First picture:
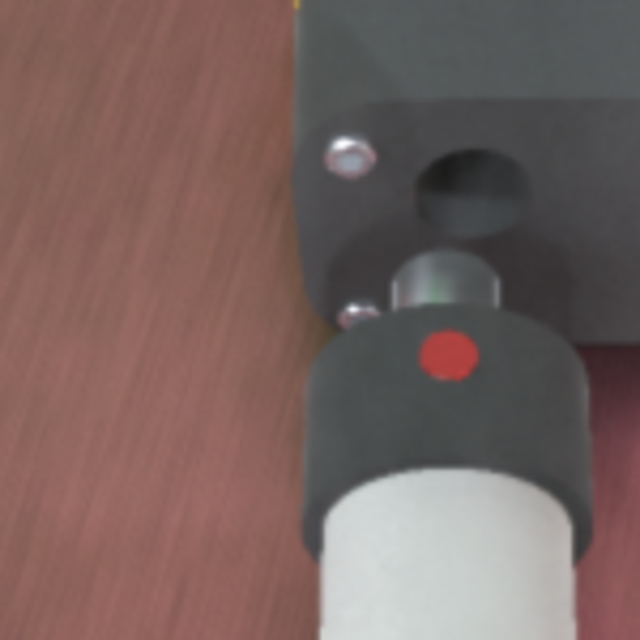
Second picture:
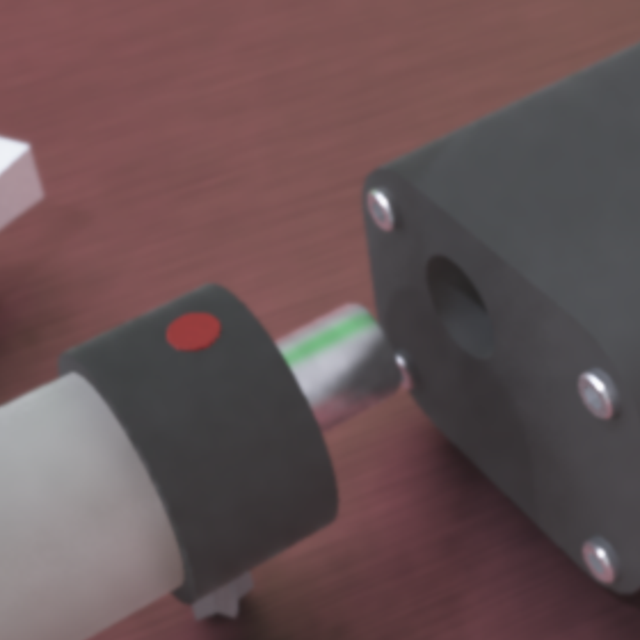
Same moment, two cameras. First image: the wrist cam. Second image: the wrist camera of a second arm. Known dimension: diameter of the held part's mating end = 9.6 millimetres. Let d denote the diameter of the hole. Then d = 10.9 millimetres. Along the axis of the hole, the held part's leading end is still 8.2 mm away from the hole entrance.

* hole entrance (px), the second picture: (459, 307)
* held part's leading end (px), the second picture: (373, 347)
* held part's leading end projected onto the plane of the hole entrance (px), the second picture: (445, 309)
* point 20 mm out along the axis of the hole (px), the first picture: (478, 381)
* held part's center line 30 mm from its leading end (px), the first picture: (447, 583)
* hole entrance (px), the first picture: (473, 194)
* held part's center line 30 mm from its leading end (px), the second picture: (77, 504)
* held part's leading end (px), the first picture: (445, 284)
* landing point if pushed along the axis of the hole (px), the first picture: (444, 211)
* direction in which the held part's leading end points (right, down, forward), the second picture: [0.80, -0.40, 0.45]

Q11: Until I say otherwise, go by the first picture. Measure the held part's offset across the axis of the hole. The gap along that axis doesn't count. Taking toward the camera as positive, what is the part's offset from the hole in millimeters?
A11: -2.0 mm

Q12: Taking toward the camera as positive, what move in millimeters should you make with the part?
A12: 2.0 mm

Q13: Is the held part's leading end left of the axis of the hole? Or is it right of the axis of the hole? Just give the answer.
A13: left

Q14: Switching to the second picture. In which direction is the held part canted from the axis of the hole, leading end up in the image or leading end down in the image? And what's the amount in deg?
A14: down, 0.5°
